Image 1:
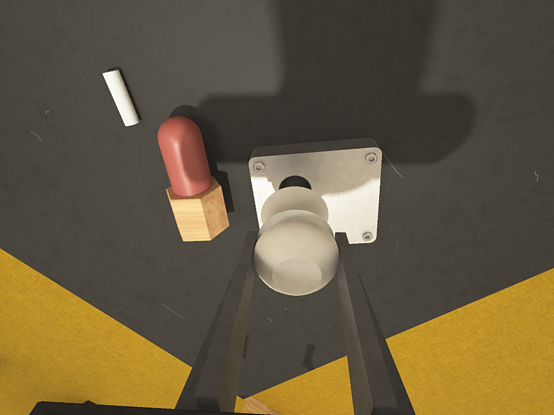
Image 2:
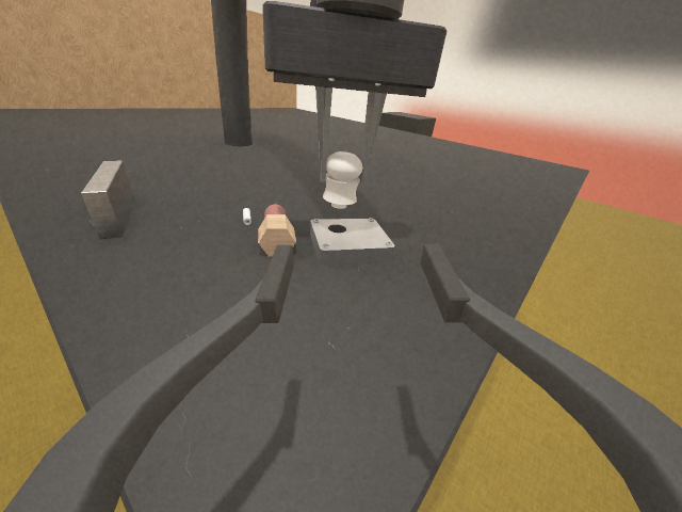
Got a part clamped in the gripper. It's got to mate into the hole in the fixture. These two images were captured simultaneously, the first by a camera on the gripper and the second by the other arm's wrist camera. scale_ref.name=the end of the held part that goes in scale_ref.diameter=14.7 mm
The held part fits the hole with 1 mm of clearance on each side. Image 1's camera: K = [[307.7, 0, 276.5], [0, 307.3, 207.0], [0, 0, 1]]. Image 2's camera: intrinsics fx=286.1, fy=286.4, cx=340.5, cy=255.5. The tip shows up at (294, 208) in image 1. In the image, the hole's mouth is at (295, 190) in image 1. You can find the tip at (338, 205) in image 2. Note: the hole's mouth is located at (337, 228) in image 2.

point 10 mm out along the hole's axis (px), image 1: (294, 199)
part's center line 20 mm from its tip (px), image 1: (295, 232)
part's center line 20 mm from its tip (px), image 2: (341, 185)
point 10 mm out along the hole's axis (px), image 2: (338, 219)
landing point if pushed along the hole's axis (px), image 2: (336, 227)
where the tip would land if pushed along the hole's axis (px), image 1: (294, 186)
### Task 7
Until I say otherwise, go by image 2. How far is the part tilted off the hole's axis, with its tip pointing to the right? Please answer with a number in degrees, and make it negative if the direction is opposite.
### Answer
-2
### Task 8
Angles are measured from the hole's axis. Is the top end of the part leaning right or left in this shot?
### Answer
Right.
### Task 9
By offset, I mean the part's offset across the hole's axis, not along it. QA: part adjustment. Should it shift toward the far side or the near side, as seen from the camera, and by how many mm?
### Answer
Near side, 2.4 mm
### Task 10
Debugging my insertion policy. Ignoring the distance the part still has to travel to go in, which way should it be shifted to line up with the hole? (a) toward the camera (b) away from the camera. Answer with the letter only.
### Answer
a
